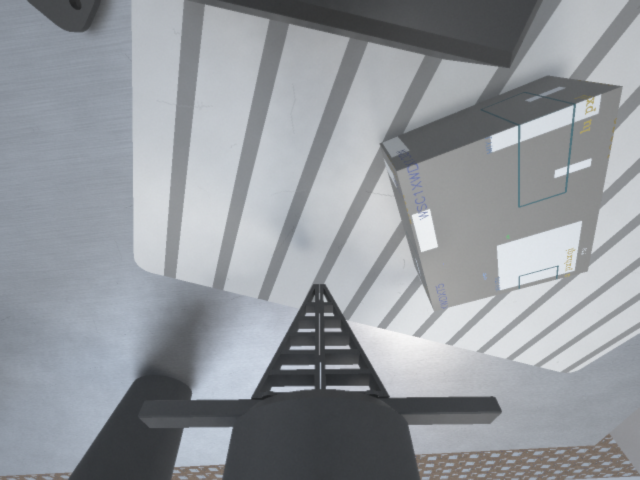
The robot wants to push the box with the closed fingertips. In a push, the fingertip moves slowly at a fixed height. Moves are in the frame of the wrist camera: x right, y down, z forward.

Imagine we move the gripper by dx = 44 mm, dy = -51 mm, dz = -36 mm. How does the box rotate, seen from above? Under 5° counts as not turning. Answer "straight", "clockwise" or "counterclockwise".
clockwise

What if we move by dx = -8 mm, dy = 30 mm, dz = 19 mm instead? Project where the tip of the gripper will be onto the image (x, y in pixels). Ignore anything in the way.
[307, 329]
